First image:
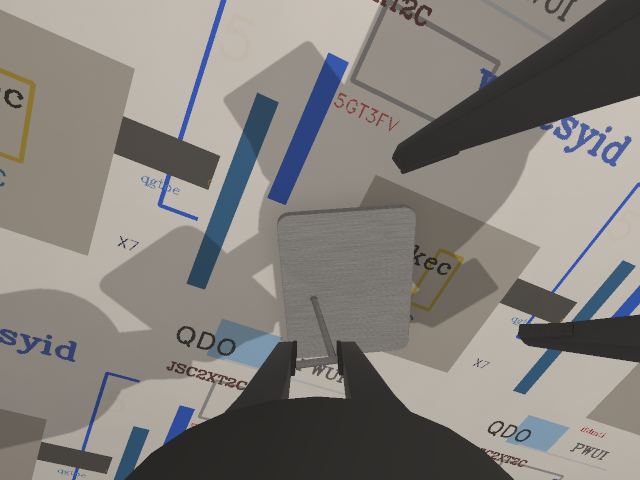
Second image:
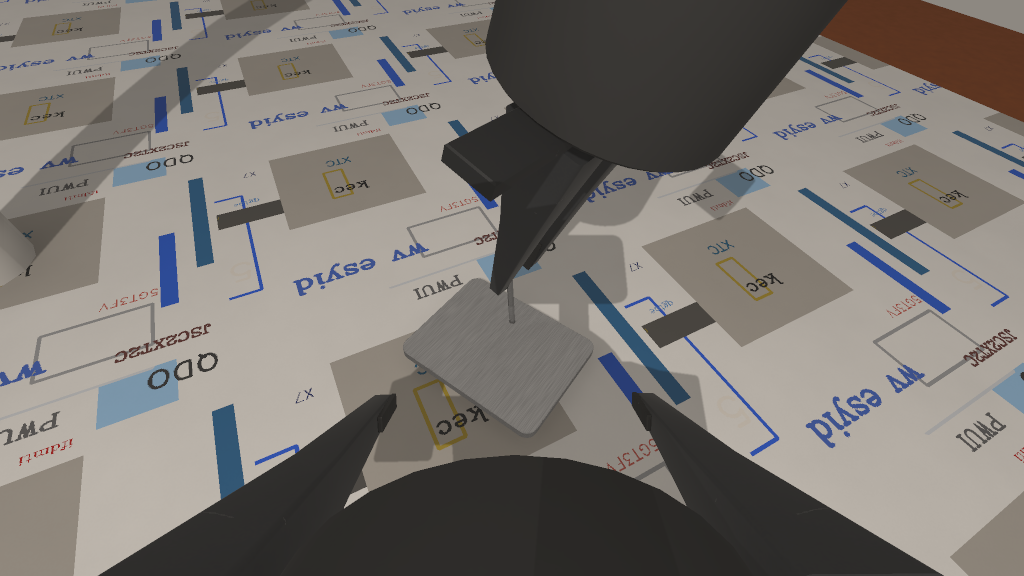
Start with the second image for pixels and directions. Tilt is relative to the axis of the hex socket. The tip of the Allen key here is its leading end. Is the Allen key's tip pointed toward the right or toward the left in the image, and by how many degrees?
Toward the right, 4°

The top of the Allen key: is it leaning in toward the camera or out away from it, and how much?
In toward the camera, 5 degrees

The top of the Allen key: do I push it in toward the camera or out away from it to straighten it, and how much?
Out away from the camera, 5 degrees

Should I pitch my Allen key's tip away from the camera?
No.
